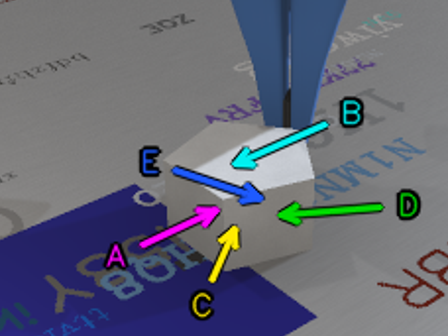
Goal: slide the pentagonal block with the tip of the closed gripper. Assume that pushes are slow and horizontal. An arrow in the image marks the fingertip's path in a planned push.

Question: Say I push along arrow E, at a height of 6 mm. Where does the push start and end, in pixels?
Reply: From [175, 170] to [259, 198]

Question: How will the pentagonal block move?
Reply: It slides, and turns clockwise by about 40° (seen from above).
